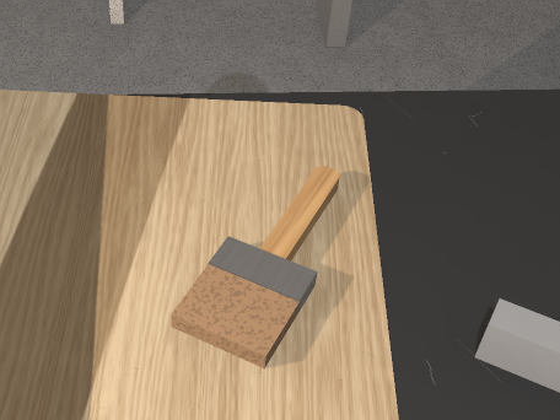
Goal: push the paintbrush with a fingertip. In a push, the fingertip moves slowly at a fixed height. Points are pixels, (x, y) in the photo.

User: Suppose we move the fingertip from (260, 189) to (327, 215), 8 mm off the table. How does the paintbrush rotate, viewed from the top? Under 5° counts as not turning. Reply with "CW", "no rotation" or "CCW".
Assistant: CW
